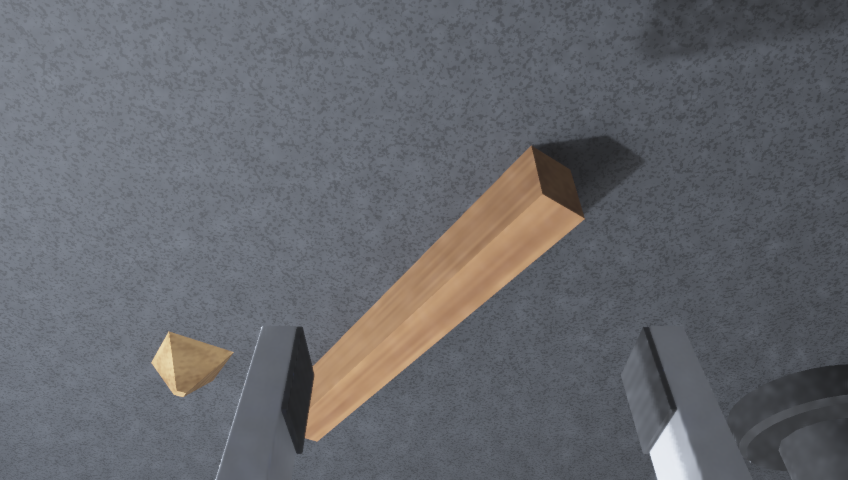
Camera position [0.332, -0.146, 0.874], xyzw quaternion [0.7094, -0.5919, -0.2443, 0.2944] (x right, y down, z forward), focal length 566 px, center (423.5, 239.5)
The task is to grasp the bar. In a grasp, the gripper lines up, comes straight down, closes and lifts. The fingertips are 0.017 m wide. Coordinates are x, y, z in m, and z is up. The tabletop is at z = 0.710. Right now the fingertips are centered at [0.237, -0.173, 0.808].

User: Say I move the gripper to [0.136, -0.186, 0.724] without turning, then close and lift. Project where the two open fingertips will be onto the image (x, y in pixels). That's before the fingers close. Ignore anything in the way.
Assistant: [358, 321] and [509, 321]

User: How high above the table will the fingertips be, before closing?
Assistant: 0.014 m

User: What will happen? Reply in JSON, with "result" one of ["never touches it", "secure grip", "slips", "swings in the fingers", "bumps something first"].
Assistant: {"result": "secure grip"}
